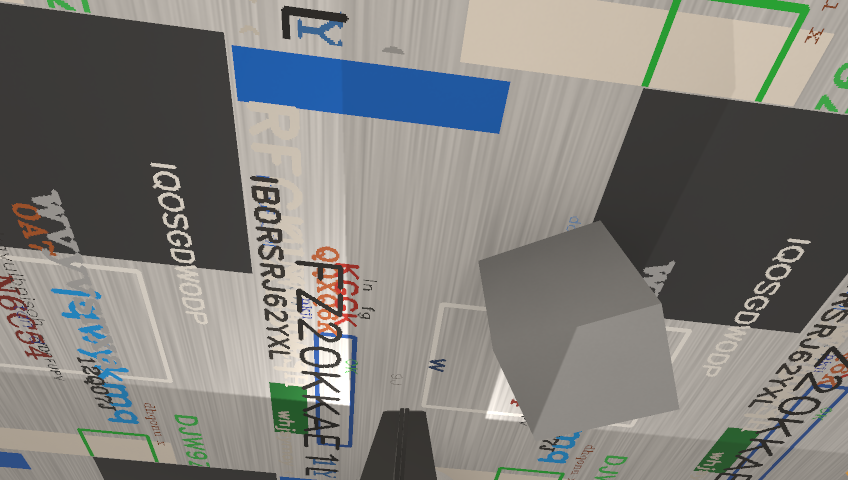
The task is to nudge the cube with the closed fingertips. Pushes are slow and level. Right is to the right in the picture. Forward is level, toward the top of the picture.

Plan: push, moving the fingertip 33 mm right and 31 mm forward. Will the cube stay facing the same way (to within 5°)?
No

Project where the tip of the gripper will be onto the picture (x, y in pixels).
(528, 349)

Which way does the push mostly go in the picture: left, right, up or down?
right

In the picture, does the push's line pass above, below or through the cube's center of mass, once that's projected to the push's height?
Above it
